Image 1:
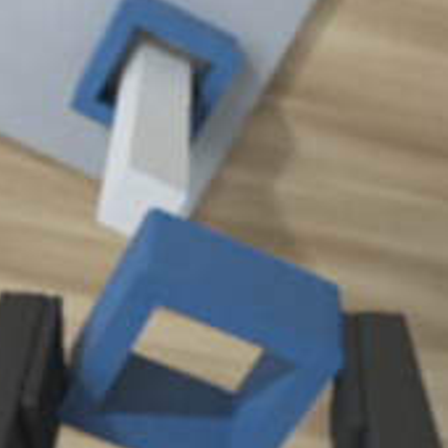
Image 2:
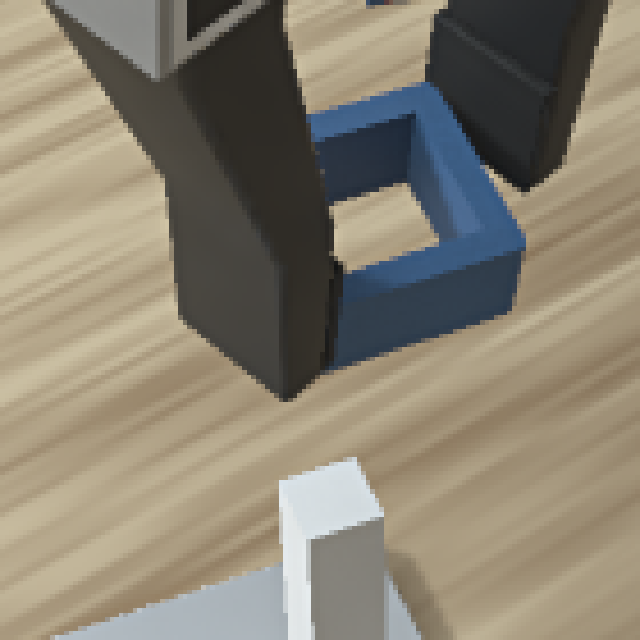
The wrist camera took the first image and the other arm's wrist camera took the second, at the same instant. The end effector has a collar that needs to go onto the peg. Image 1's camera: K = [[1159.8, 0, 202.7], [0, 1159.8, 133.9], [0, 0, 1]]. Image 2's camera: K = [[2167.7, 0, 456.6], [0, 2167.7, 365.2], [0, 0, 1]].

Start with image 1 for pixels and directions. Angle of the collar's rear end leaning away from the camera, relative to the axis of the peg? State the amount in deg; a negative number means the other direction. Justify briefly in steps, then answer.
Leading end at (201, 318)
10 mm back along its center line: (196, 383)
If it were straight, that would be at (202, 370)
The difference has a component of 13.6 px away from the camera
At about 8.56 px/mm, that's 13.6 / 8.56 = 1.6 mm
Its rear end leans asin(1.6 / 10) = 9° that way, so its leading end points toward the camera
So: +9
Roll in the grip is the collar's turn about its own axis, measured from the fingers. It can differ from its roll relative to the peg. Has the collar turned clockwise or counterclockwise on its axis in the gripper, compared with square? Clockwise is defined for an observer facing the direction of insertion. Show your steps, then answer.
Across its leading end, its midline runs from (107, 279) to (293, 356)
Square in the fingers, that would run from (98, 312) to (305, 324)
So it's rolled about 24° clockwise
So: clockwise
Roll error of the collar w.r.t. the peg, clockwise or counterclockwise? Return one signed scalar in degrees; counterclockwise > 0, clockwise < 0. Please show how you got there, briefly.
Across its leading end, its midline runs from (107, 279) to (293, 356)
Matched to the peg, that would run from (108, 276) to (291, 358)
So it's rolled about 2° counterclockwise
So: +2
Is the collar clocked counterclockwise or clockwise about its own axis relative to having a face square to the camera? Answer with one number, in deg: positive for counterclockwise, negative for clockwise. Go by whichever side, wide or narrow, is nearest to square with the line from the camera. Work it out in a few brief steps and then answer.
Across its leading end, its midline runs from (107, 279) to (293, 356)
Square to the camera, that would run from (98, 309) to (305, 327)
So it's rolled about 22° clockwise
So: -22
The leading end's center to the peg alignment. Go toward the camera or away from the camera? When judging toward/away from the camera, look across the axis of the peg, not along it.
away
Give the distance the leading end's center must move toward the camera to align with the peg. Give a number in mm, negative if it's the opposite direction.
-1.2
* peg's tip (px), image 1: (142, 208)
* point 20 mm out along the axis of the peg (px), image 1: (134, 283)
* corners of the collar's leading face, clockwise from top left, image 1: (150, 202), (343, 284), (247, 421), (67, 350)
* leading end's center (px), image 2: (367, 261)
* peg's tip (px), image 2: (331, 498)
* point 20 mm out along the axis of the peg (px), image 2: (326, 371)
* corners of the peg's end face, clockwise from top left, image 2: (278, 481), (353, 457), (384, 515), (307, 540)
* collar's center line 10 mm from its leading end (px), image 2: (375, 197)
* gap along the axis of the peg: 29.2 mm
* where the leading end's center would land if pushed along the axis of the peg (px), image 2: (371, 452)
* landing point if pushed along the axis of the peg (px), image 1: (200, 202)
